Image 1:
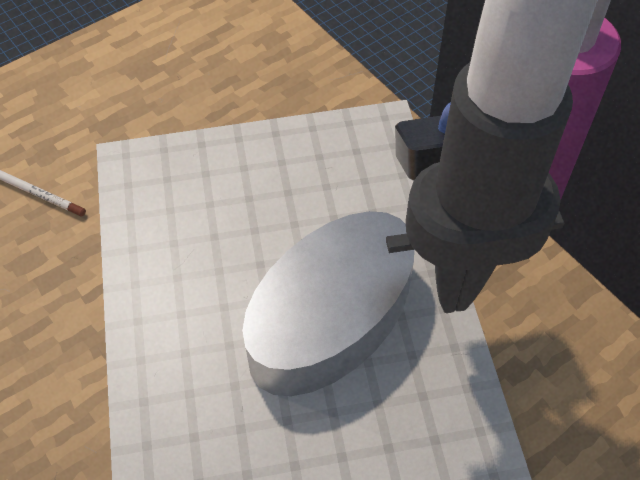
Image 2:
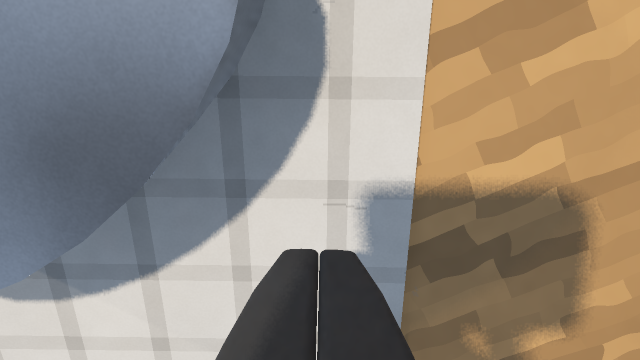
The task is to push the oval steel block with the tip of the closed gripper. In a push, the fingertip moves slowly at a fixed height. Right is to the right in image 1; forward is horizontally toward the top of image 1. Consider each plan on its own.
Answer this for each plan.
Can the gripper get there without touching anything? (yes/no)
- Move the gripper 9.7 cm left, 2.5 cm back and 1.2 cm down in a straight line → no
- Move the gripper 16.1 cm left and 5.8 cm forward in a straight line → yes
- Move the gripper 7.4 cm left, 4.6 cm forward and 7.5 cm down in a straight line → no
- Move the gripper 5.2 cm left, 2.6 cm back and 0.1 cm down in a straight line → yes
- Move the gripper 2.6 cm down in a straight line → yes
